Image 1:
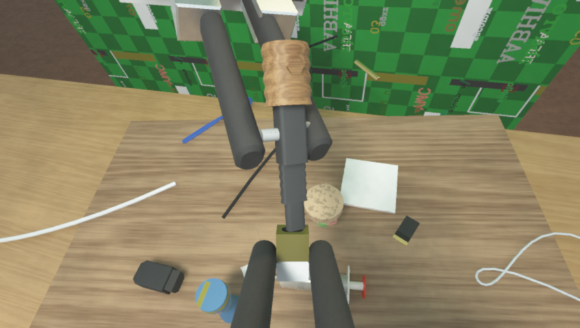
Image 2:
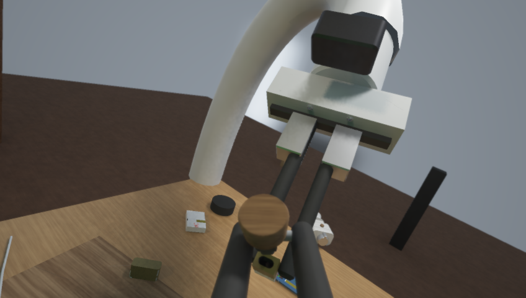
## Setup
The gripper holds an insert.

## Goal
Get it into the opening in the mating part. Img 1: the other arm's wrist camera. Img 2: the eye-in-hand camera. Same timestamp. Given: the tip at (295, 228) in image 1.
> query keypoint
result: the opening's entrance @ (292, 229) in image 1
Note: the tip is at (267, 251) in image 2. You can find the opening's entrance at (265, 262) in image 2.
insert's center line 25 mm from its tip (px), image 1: (292, 172)
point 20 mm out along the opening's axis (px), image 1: (292, 187)
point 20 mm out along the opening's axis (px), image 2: (264, 253)
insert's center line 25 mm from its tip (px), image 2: (266, 242)
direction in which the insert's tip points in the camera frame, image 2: [0.03, 0.50, 0.87]
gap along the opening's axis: 3 mm
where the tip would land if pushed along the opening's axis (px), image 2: (267, 252)
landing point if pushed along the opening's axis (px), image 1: (295, 234)
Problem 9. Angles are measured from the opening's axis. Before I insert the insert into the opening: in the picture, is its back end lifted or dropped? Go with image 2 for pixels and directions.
Dropped
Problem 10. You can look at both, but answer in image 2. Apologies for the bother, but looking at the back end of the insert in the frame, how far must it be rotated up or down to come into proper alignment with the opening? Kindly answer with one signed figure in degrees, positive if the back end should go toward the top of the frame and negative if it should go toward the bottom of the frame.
+5°
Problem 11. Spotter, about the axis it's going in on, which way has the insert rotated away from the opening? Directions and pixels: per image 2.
Counterclockwise
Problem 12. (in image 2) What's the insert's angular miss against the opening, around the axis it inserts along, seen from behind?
23 degrees counterclockwise
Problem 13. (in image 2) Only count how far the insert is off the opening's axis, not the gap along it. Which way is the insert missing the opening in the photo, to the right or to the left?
It's missing it to the right.
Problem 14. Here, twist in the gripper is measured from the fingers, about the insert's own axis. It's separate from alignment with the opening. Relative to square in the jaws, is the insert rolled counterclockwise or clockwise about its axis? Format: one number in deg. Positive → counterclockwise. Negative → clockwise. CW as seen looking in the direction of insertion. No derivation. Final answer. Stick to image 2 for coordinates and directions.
0
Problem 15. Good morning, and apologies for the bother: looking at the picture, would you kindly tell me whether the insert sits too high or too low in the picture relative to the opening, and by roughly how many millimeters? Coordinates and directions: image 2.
Too high, by 6 mm
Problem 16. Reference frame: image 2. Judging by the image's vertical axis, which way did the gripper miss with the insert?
Up
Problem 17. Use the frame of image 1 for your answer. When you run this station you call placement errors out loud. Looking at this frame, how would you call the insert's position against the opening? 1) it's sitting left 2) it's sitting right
2
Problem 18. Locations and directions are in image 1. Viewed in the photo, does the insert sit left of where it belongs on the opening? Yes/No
No
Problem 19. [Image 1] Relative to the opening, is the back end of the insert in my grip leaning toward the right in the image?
No
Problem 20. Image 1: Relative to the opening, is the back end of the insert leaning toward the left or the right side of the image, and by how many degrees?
Toward the left side, 3 degrees
